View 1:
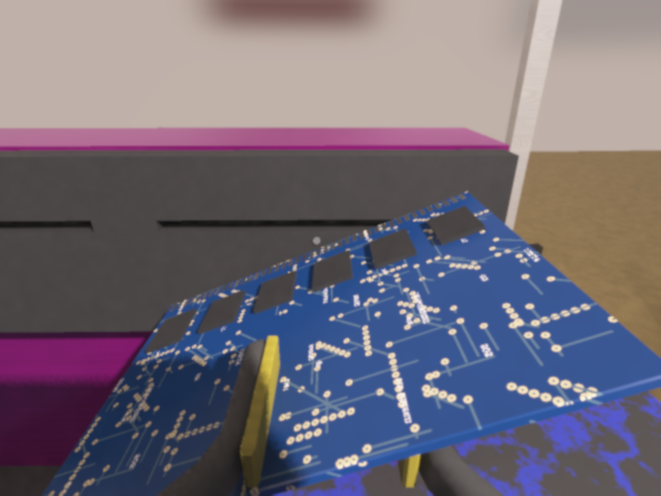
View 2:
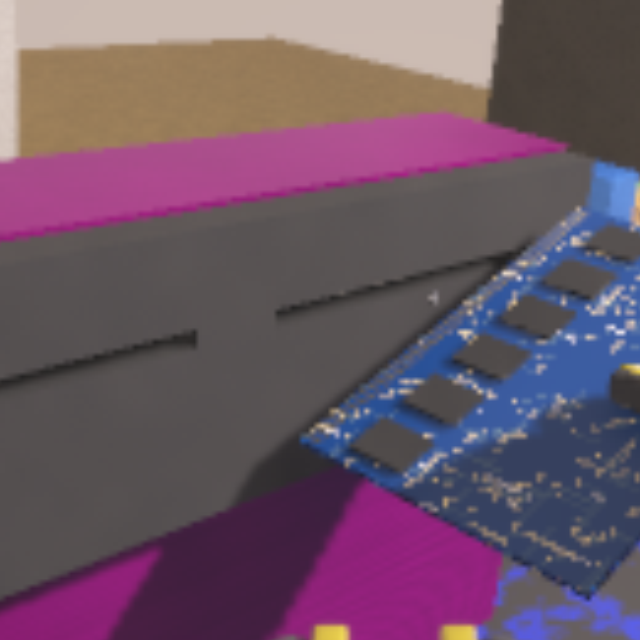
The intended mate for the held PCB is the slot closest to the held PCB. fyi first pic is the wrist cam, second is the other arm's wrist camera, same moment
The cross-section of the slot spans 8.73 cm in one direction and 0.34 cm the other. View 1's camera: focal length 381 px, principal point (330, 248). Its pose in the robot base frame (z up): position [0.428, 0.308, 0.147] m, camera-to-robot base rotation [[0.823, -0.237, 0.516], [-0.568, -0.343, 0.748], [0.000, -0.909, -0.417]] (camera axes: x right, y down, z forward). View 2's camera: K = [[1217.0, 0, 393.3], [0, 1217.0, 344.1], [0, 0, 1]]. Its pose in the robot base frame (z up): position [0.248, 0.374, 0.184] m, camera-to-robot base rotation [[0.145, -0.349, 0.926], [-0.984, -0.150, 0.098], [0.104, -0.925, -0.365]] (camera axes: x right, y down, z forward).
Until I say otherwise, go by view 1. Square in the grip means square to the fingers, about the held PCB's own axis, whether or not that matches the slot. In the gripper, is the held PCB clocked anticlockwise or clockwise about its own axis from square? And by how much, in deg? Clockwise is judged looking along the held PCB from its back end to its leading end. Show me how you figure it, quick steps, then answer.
Across its leading end, its midline runs from (179, 305) to (459, 197)
Square in the fingers, that would run from (157, 254) to (463, 254)
So it's rolled about 23° anticlockwise
=> Anticlockwise, 23 deg
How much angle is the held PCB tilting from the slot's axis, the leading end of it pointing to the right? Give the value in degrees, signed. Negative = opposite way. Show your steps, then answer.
Leading end at (310, 254)
50 mm back along its center line: (294, 400)
If it were straight, that would be at (298, 401)
The difference has a component of 4.4 px to the left
At about 6.8 px/mm, that's 4.4 / 6.8 = 0.6 mm
Its back end leans asin(0.6 / 50) = 1° that way, so its leading end points to the right
=> 1
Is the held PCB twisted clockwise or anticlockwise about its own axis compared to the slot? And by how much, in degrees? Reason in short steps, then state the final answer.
Across its leading end, its midline runs from (179, 305) to (459, 197)
Matched to the slot, that would run from (157, 254) to (463, 254)
So it's rolled about 23° anticlockwise
=> Anticlockwise, 23 deg
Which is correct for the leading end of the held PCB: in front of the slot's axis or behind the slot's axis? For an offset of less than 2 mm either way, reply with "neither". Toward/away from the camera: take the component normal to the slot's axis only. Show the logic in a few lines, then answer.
View 1: leading end at (310, 254), slot at (316, 225)
View 2: leading end at (452, 315), slot at (436, 277)
Let g be the gap along the axis, d the offset away from view 1's camera, and s the offset to the right in view 1
s ≈ -1.0 mm
In view 1 it looks 7.8 mm out along the axis: 0.36 g + 0.93 d + 0.01 s = 7.8
In view 2 it looks 5.6 mm out along the axis: 0.81 g + 0.18 d + 0.56 s = 5.6
Solving: g = 6.3 mm, d = 6.0 mm
=> Behind
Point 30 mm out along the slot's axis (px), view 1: (313, 278)
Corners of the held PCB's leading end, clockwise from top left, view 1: (178, 302), (458, 194), (460, 199), (181, 307)
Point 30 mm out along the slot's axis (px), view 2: (558, 323)
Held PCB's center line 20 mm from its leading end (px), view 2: (532, 347)
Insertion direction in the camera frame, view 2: [-0.74, -0.32, 0.60]
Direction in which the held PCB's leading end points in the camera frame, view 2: [-0.73, -0.32, 0.61]
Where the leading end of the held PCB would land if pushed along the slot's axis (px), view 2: (428, 305)
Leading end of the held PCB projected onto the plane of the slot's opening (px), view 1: (311, 244)
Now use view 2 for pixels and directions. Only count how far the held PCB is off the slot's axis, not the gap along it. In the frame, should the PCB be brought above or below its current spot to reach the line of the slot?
Above
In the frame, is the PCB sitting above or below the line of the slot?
Below
